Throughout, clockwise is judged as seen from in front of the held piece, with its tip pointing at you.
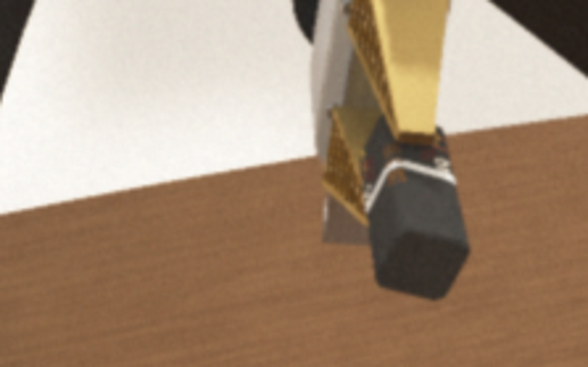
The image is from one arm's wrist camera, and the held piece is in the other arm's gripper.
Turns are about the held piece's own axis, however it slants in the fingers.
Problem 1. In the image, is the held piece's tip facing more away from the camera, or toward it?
toward
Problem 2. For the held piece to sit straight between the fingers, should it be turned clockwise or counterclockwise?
counterclockwise
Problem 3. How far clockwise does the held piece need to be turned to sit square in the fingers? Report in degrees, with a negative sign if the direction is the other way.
-14
